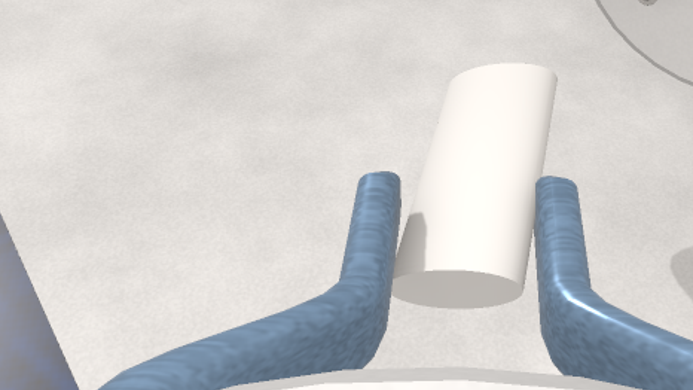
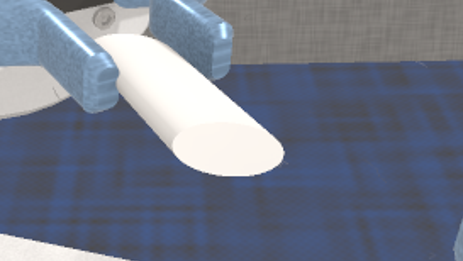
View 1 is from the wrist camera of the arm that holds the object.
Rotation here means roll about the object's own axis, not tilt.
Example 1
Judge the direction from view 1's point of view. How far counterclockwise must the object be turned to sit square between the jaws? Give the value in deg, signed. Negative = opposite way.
-20

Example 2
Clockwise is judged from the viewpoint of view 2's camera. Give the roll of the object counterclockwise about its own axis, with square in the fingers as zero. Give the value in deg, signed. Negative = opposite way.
-20

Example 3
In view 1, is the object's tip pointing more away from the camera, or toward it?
Away

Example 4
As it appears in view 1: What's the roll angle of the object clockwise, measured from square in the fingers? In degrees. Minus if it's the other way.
-20
